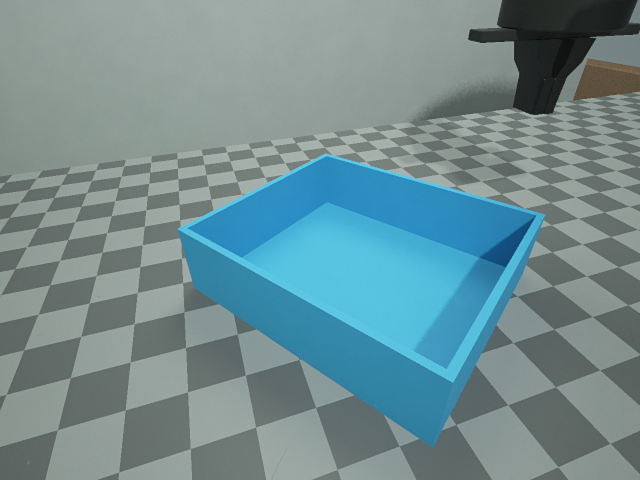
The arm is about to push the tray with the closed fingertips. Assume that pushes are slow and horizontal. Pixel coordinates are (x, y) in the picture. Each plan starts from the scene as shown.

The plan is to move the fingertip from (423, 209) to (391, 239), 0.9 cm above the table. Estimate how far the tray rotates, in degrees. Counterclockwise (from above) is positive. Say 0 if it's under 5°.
0

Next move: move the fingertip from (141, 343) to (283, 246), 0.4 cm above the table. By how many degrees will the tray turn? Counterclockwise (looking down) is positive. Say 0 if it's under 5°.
-32

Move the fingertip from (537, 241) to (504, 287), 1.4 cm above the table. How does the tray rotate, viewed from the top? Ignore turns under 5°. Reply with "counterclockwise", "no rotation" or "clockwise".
clockwise
